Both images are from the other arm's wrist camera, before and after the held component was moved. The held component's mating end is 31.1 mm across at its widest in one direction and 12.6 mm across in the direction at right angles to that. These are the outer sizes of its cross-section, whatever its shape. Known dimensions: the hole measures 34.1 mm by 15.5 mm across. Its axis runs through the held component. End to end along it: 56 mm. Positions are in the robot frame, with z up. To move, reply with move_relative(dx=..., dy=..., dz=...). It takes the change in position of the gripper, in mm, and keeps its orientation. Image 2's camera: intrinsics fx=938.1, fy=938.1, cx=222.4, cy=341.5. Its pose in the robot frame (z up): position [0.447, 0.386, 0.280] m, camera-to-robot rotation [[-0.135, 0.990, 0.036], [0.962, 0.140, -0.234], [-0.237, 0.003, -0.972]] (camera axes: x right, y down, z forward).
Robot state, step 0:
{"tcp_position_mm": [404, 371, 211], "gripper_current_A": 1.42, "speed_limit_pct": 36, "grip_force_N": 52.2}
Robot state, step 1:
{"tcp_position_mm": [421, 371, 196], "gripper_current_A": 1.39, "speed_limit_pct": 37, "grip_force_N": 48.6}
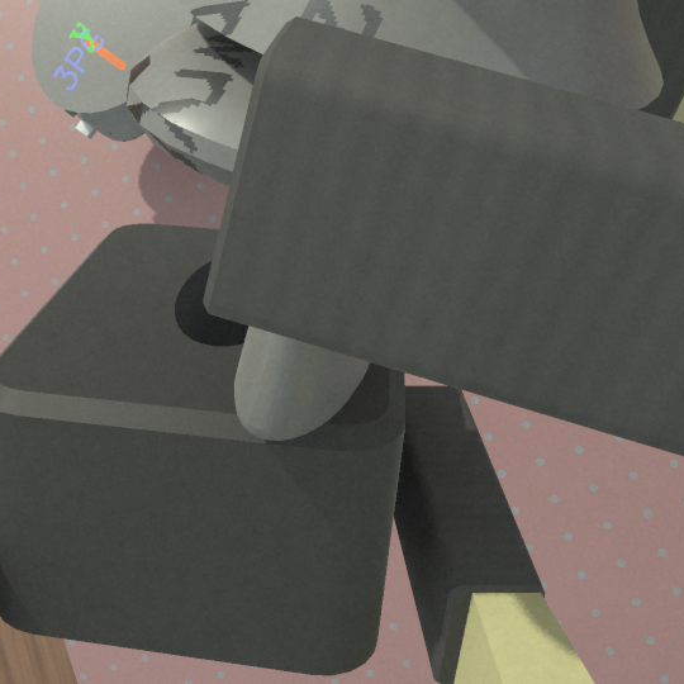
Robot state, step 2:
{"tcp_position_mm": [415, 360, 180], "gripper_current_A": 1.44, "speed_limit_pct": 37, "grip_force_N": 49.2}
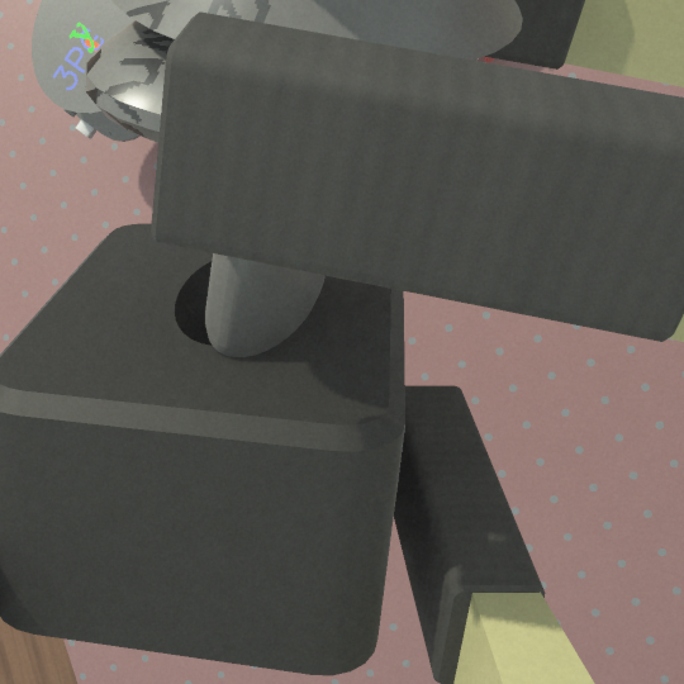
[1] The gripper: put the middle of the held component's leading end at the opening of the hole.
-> move_relative(dx=0, dy=-5, dz=-6)
